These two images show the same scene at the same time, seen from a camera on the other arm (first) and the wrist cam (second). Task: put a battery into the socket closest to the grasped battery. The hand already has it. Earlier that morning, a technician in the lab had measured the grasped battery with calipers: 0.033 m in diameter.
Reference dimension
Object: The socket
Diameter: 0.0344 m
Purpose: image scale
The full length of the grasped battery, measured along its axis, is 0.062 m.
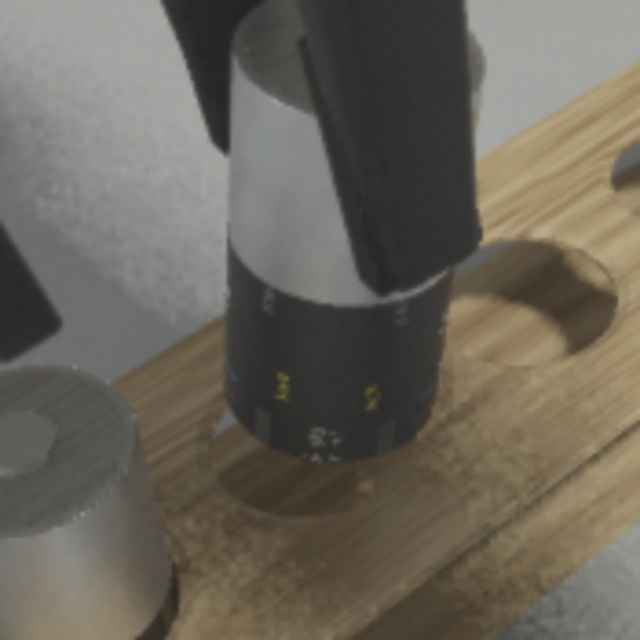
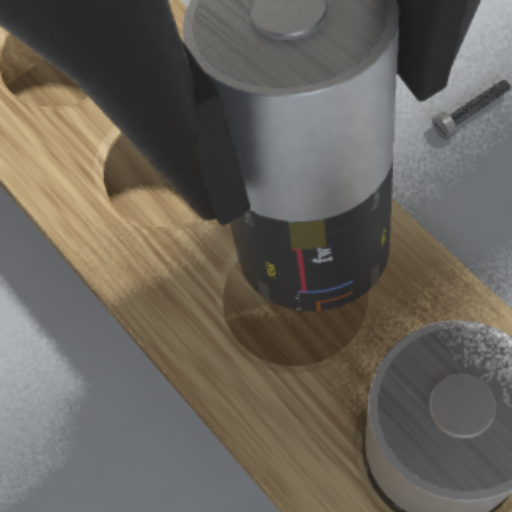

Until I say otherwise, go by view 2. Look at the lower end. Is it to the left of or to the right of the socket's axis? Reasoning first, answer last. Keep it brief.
Lower end at (313, 247), socket at (294, 294)
Gap along the axis ≈ 15.7 mm
Pushed straight in, it lands at (316, 276)
Its miss has a component of 23.8 px to the right
Scale that way ≈ 4.27 px/mm
Offset = 23.8 / 4.27 = 5.6 mm
So: right
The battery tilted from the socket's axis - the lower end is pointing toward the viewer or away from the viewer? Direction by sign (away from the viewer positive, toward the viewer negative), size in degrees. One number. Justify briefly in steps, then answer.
Lower end at (313, 247)
50 mm back along its center line: (295, 70)
If it were straight, that would be at (299, 107)
The difference has a component of 39.6 px away from the viewer
At about 5.16 px/mm, that's 39.6 / 5.16 = 7.7 mm
Its back end leans asin(7.7 / 50) = 9° that way, so its lower end points toward the viewer
So: -9
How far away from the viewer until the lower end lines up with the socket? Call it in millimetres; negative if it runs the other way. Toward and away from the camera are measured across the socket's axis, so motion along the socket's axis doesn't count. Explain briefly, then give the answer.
View 2: lower end at (313, 247), socket at (294, 294)
View 1: lower end at (330, 387), socket at (311, 434)
Let g be the gap along the axis, d the offset away from view 2's camera, and s the offset to the right in view 2
s ≈ 5.6 mm
In view 2 it looks 9.6 mm out along the axis: 0.39 g + 0.92 d - 0.03 s = 9.6
In view 1 it looks 6.9 mm out along the axis: 0.69 g - 0.01 d - 0.72 s = 6.9
Solving: g = 15.9 mm, d = 3.9 mm
So: -3.9
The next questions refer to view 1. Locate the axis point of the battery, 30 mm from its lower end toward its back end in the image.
(343, 236)
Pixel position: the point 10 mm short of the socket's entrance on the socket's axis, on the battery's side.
(305, 391)
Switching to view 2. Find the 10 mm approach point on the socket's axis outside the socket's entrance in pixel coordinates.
(291, 277)
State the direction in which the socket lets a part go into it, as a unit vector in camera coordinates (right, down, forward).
[0.06, 0.35, 0.94]
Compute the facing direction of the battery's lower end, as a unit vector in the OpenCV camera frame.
[0.07, 0.49, 0.87]
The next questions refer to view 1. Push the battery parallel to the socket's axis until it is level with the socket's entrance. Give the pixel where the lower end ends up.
(338, 455)
